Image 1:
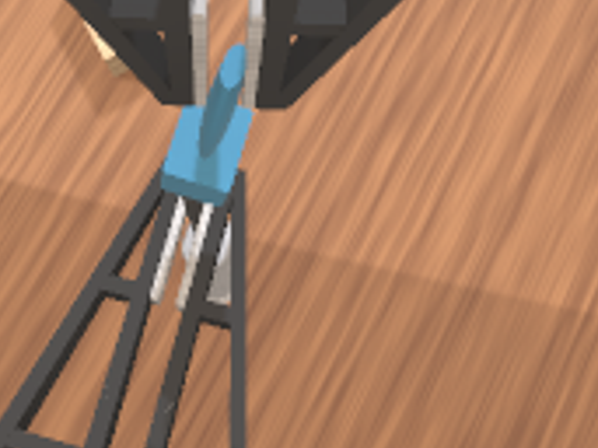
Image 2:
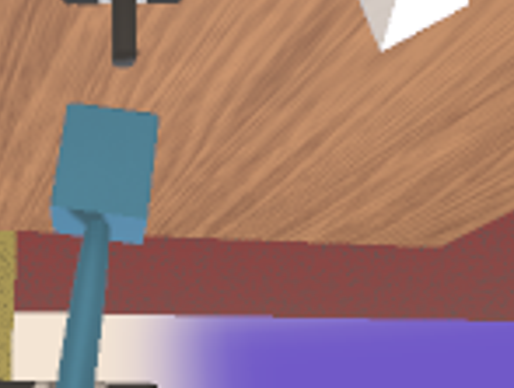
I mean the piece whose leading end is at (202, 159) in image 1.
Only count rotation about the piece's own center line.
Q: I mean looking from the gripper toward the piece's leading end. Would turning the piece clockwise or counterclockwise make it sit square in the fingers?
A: Counterclockwise
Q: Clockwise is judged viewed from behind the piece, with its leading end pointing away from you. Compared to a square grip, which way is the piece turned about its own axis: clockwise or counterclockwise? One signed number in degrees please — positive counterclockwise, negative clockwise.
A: -14.6
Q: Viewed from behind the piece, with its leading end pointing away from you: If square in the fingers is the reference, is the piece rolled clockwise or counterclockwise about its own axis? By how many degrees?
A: 14.6° clockwise
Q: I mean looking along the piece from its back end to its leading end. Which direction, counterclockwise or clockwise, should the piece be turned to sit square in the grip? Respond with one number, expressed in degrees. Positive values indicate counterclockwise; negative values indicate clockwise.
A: +14.6
